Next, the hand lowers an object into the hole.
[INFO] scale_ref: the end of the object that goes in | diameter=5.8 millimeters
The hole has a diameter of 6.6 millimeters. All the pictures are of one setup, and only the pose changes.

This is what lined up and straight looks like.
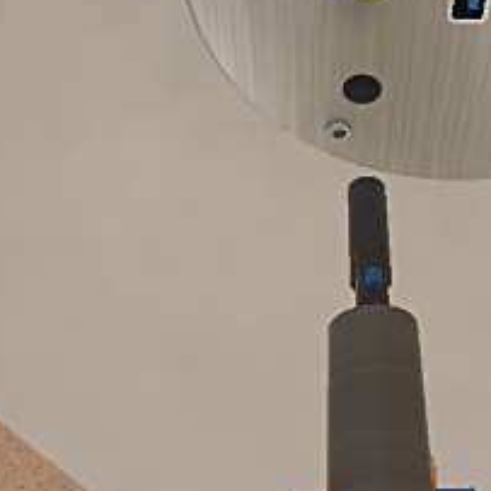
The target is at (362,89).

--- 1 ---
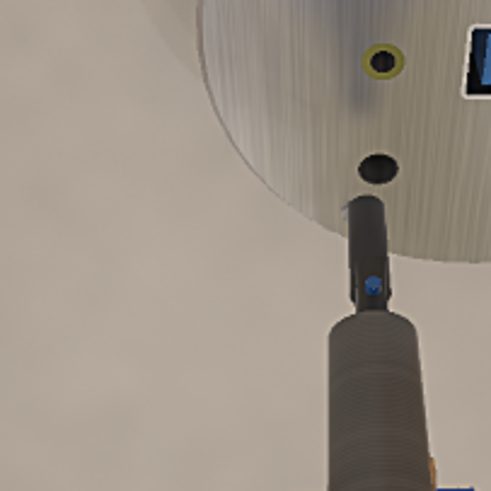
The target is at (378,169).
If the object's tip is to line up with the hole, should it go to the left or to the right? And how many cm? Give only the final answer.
0.23 cm right
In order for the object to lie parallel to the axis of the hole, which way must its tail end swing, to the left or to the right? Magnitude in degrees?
0 degrees

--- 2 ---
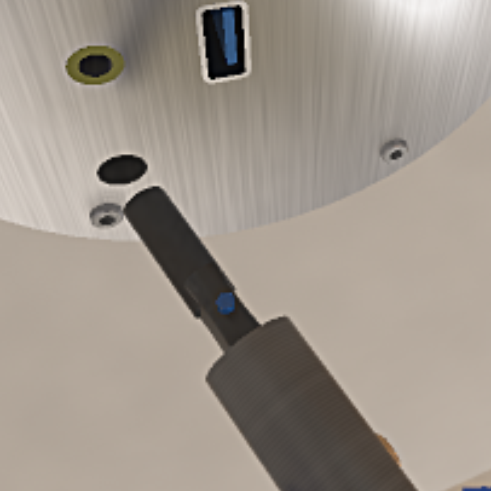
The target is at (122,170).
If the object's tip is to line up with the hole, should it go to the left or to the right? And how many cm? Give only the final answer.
0.19 cm left
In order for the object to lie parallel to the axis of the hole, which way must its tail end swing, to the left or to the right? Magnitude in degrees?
21 degrees left

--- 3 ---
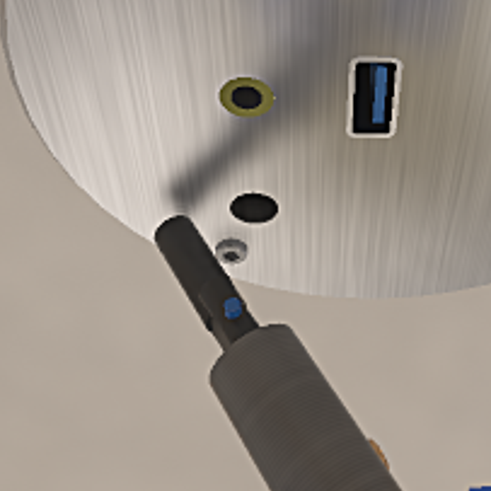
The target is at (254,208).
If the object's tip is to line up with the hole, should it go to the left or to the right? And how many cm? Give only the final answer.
1.09 cm right
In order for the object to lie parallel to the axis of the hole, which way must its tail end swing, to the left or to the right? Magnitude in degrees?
31 degrees left

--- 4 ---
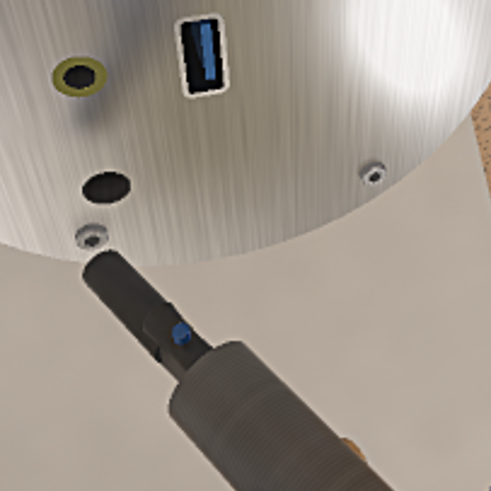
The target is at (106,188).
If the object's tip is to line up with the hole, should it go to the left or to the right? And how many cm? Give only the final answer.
0.22 cm right
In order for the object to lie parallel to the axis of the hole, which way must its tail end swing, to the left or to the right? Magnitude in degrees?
26 degrees left

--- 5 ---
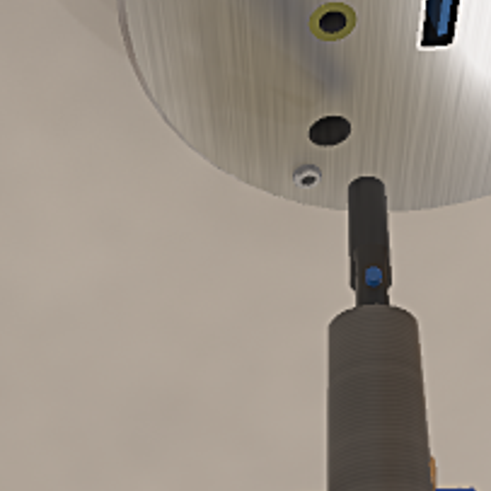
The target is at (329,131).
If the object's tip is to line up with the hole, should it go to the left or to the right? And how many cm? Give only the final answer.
0.31 cm left
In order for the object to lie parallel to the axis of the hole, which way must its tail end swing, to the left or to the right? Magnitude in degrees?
10 degrees right
